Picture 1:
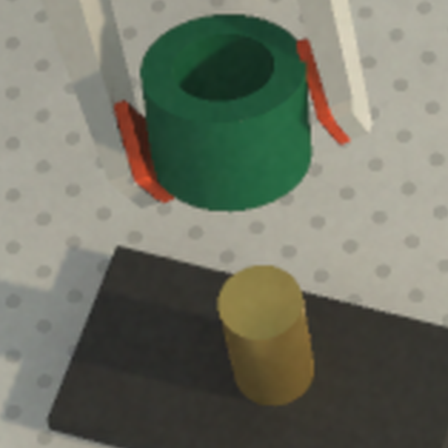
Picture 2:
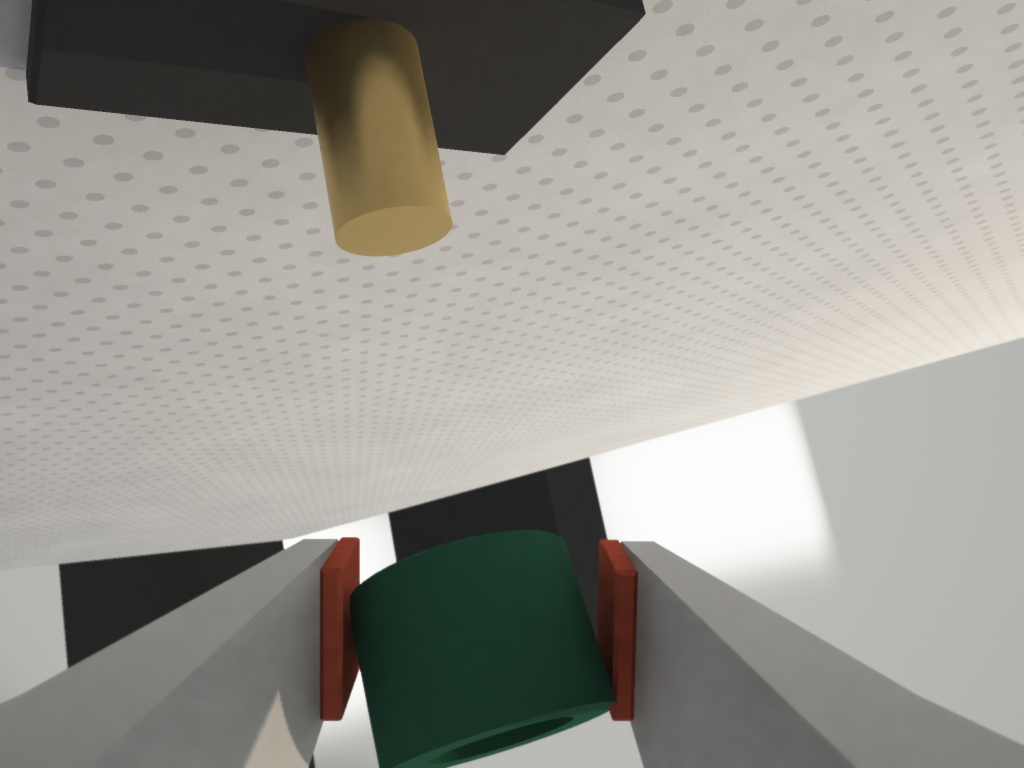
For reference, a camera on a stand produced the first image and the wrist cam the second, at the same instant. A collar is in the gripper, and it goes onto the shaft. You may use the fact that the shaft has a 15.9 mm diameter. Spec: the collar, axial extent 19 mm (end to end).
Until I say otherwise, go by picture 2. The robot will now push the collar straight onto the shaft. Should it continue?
No. Tilt the collar's back end 4° to the left and 15° further from the camera, pivoting on its leading end. Shift the collar 2.0 mm further from the camera. Then guide it straight on.
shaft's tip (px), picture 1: (260, 302)
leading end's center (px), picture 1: (232, 157)
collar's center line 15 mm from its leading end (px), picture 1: (225, 88)
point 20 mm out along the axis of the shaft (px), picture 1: (249, 246)
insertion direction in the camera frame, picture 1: [0.07, 0.38, 0.92]
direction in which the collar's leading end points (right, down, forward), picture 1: [0.04, 0.61, 0.79]
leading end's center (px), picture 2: (458, 575)
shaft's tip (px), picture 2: (394, 232)
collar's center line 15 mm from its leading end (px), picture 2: (491, 700)
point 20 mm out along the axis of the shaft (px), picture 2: (420, 374)
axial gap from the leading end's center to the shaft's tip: 46.0 mm
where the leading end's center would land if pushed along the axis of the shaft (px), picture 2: (394, 226)
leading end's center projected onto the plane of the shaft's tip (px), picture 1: (259, 292)
